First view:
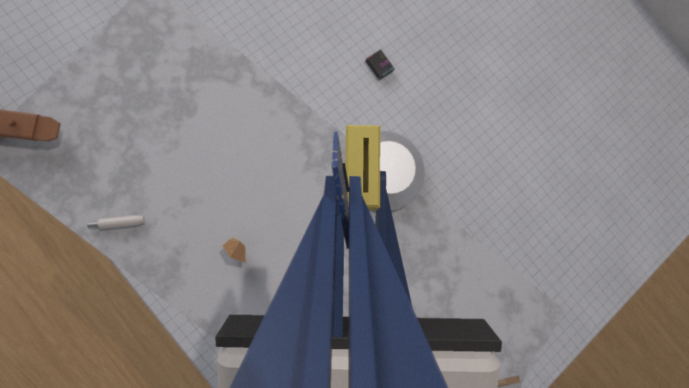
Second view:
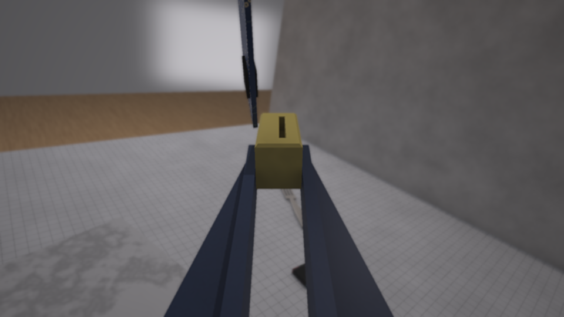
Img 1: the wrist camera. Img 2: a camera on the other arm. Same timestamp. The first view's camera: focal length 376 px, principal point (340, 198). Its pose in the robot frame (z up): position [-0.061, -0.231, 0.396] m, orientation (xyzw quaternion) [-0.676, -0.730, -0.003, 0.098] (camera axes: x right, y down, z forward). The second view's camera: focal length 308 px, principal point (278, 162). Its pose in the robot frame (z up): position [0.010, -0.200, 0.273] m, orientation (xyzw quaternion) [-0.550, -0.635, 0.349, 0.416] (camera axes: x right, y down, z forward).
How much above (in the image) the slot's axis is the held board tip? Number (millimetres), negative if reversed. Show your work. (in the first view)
Tip at (340, 159), slot at (365, 165)
Gap along the axis ≈ 7.6 mm
Pushed straight in, it lands at (340, 163)
Its miss has a component of 1.4 px up in the image
Scale that way ≈ 2.25 px/mm
Offset = 1.4 / 2.25 = 0.6 mm
=> 0.6
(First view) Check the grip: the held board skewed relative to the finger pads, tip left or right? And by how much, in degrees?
1° left
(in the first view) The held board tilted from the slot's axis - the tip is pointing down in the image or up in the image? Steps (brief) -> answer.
Tip at (340, 159)
50 mm back along its center line: (341, 197)
If it were straight, that would be at (340, 120)
The difference has a component of 73.2 px down in the image
At about 3.4 px/mm, that's 73.2 / 3.4 = 21.5 mm
Its rear end leans asin(21.5 / 50) = 25° that way, so its tip points up in the image
=> Up
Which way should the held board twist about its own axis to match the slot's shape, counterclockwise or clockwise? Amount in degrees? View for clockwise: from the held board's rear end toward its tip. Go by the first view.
11° clockwise
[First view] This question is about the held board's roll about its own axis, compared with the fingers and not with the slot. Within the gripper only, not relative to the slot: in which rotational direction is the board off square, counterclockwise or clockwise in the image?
Counterclockwise
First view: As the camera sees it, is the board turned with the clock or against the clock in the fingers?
against
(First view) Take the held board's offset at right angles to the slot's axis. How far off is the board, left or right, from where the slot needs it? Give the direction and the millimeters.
11.2 mm left
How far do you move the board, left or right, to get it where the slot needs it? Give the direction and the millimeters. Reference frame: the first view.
11.2 mm right
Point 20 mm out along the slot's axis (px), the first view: (369, 154)
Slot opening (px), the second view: (282, 126)
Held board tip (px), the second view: (251, 105)
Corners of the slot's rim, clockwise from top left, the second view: (279, 116), (284, 116), (285, 137), (279, 137)
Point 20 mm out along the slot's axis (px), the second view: (282, 70)
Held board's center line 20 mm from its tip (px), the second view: (247, 55)
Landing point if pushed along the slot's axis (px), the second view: (251, 125)
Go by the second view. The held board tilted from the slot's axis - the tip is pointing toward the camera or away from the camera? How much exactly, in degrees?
26° away
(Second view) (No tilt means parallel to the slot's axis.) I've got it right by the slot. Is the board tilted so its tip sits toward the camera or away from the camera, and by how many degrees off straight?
Tip away from the camera, 26°
